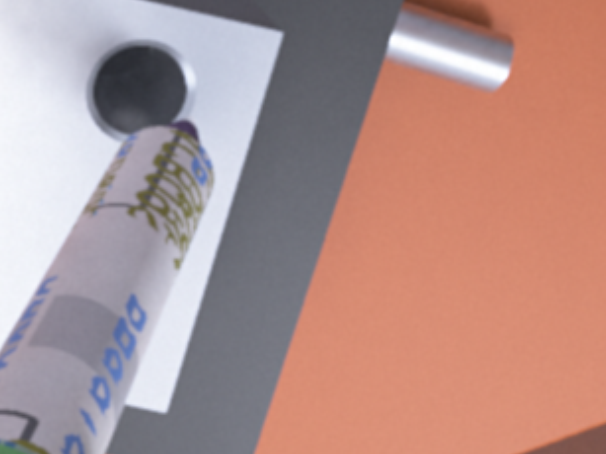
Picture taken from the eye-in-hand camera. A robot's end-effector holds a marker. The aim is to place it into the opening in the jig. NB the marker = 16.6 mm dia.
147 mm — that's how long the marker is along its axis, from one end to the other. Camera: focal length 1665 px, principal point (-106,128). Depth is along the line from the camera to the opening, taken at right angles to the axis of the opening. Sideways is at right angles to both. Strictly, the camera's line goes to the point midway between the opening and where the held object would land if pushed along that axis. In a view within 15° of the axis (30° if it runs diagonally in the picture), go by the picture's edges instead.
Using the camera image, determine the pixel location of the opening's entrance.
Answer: (140,92)
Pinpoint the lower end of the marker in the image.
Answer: (190,120)
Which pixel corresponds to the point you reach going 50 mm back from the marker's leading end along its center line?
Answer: (138,223)
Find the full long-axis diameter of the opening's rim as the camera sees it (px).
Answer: 96 px
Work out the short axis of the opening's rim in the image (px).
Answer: 90 px
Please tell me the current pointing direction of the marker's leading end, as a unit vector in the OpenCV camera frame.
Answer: [0.31, -0.32, 0.90]
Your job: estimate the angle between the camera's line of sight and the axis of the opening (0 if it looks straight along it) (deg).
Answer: 18°
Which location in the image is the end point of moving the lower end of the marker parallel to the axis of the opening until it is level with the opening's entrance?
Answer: (187,115)
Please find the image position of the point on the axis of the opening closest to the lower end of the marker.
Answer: (143,97)
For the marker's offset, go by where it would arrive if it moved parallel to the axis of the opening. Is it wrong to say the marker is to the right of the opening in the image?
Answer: No
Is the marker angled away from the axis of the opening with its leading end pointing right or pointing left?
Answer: right
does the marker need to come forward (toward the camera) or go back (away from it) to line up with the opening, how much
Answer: forward, 8 mm
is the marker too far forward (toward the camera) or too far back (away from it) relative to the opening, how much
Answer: too far back, 8 mm
